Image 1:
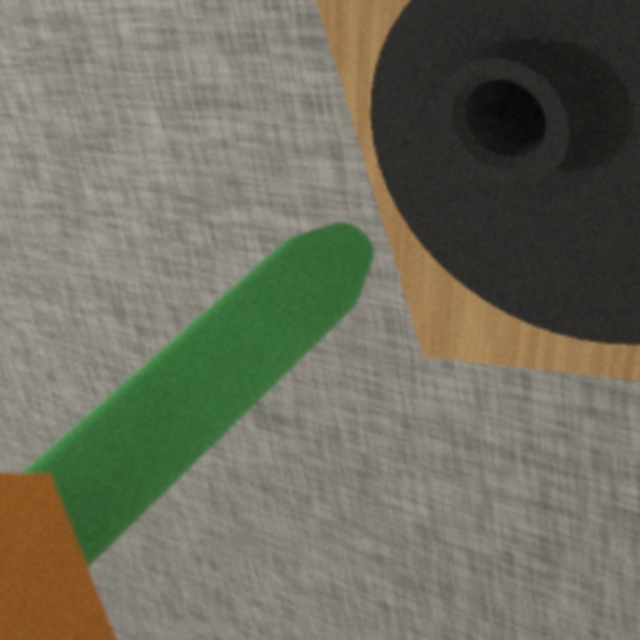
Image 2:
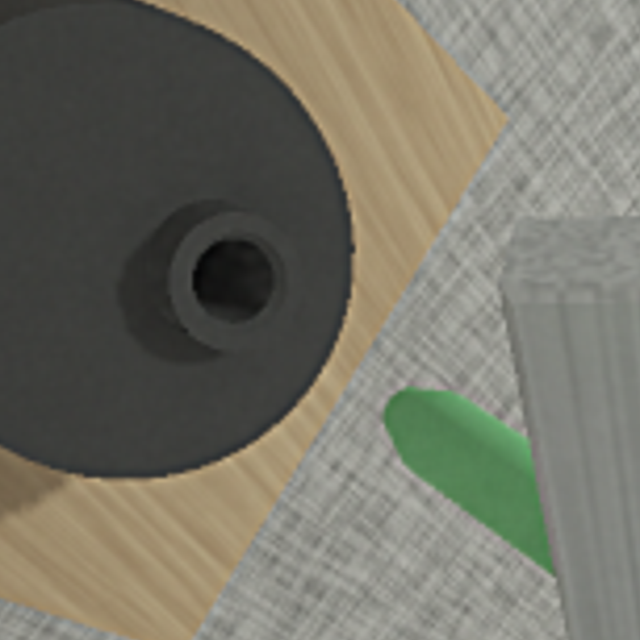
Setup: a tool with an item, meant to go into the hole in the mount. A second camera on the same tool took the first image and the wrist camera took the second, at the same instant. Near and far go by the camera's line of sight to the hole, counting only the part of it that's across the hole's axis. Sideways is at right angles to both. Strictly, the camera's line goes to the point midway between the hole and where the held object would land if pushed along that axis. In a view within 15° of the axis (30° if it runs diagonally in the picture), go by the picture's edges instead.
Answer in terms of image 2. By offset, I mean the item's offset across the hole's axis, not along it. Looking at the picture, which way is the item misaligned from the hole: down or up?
Down

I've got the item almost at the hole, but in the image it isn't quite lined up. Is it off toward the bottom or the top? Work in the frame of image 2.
bottom

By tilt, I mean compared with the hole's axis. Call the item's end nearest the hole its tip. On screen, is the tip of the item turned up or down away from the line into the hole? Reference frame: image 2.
up

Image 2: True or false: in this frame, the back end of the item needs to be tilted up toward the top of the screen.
True

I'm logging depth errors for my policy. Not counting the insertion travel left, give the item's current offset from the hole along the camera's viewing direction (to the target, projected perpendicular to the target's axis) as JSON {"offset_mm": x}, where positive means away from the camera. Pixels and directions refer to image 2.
{"offset_mm": 2.5}

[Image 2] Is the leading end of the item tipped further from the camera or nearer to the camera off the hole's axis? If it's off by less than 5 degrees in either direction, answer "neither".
neither
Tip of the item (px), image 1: [348, 247]
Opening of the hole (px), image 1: [499, 123]
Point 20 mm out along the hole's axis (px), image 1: [421, 189]
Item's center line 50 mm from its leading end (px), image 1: [87, 489]
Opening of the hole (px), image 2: [239, 284]
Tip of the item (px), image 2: [407, 413]
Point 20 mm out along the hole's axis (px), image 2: [317, 329]
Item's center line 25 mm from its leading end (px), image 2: [525, 496]
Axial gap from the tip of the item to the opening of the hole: 40.2 mm
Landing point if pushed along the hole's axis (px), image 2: [241, 314]
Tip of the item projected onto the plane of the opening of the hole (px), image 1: [518, 104]

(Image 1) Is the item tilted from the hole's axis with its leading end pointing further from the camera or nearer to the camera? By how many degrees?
Further, 2 degrees

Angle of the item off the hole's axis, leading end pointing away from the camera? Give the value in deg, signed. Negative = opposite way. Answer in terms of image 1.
+2
